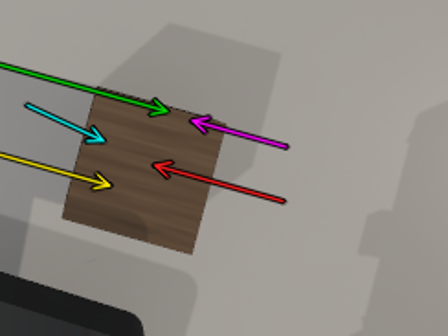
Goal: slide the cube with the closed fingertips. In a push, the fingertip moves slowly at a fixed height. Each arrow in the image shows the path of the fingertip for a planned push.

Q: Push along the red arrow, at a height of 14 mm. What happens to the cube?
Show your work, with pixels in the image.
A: The push goes from [283, 201] to [155, 165].
In the image, it goes mostly left.
The center of mass is at [139, 162].
The push's line passes through the center of mass.
Pushing left, through the center of mass, slides it with almost no turn.
Answer: It slides along with almost no turn.
